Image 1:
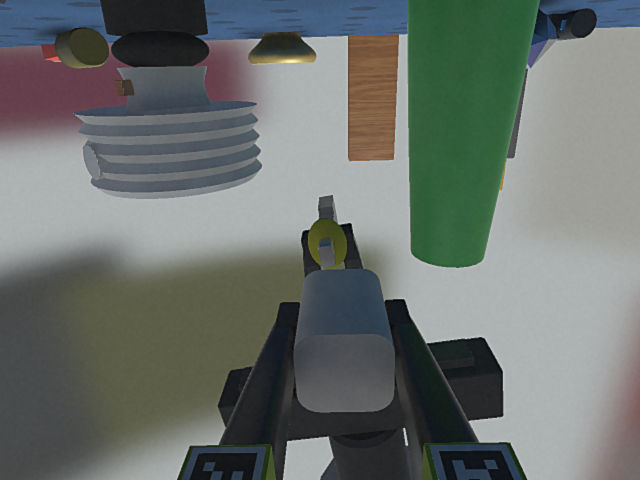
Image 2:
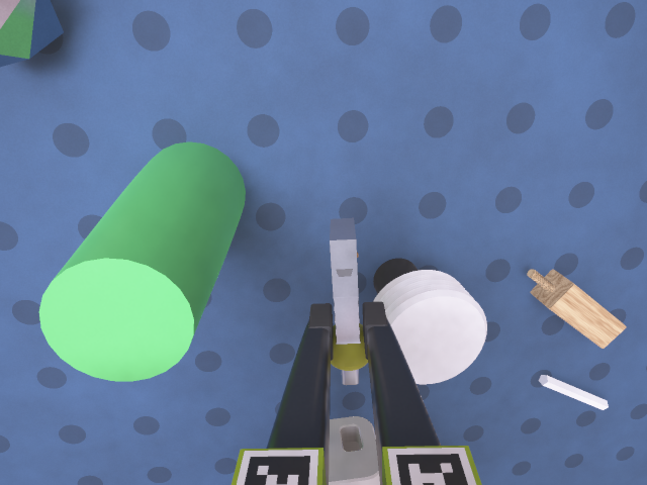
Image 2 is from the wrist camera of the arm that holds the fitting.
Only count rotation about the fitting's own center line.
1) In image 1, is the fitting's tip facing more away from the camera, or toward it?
toward
